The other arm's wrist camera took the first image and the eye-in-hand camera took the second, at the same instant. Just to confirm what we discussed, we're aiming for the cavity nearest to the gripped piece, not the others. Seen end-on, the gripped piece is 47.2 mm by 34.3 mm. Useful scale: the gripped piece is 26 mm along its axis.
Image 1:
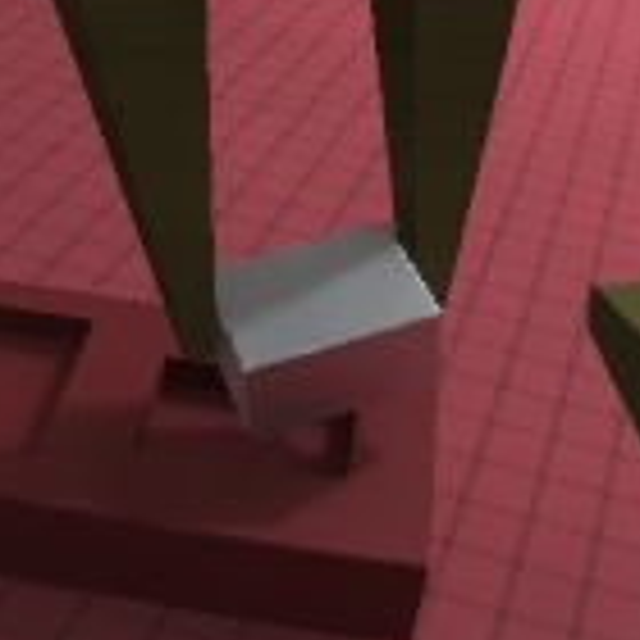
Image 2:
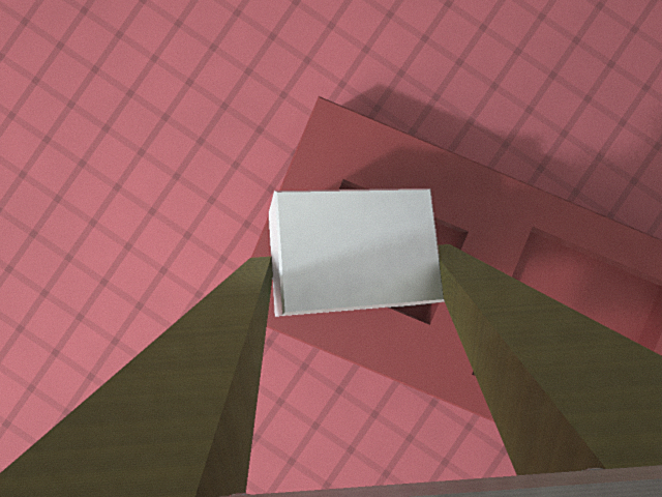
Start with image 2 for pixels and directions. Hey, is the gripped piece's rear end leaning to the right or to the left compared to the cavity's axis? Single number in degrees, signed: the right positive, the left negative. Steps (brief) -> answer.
Leading end at (340, 260)
20 mm back along its center line: (356, 250)
If it were straight, that would be at (342, 261)
The difference has a component of 13.7 px to the right
At about 3.38 px/mm, that's 13.7 / 3.38 = 4.1 mm
Its rear end leans asin(4.1 / 20) = 12° that way, so its leading end points to the left
=> 12
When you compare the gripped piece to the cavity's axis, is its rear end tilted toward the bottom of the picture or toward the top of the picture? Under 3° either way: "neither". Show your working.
Leading end at (340, 260)
20 mm back along its center line: (356, 250)
If it were straight, that would be at (342, 261)
The difference has a component of 11.0 px toward the top of the picture
At about 3.38 px/mm, that's 11.0 / 3.38 = 3.3 mm
Its rear end leans asin(3.3 / 20) = 9° that way, so its leading end points toward the bottom of the picture
=> up
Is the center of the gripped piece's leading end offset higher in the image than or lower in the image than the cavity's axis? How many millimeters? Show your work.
Leading end at (340, 260), cavity at (386, 252)
Gap along the axis ≈ 11.6 mm
Pushed straight in, it lands at (339, 259)
Its miss has a component of 7.6 px toward the bottom of the picture
Scale that way ≈ 2.7 px/mm
Offset = 7.6 / 2.7 = 2.8 mm
=> lower, 2.8 mm
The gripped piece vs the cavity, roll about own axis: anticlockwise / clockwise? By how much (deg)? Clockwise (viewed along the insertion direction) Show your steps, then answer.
Across its leading end, its midline runs from (336, 213) to (345, 308)
Matched to the cavity, that would run from (357, 217) to (323, 305)
So it's rolled about 26° anticlockwise
=> anticlockwise, 26°
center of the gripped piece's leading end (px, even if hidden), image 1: (321, 364)
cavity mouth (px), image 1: (251, 415)
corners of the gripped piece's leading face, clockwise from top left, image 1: (212, 344), (382, 295), (434, 385), (253, 440)
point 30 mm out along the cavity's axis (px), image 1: (263, 314)
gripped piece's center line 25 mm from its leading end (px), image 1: (318, 293)
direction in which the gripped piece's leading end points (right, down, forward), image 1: [0.10, 0.70, 0.71]
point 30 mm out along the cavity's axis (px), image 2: (400, 252)
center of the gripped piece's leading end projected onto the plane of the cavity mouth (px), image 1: (315, 402)
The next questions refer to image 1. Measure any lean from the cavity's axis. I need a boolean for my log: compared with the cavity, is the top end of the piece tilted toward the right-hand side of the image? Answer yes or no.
no
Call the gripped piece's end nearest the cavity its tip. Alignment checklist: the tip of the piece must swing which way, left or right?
left
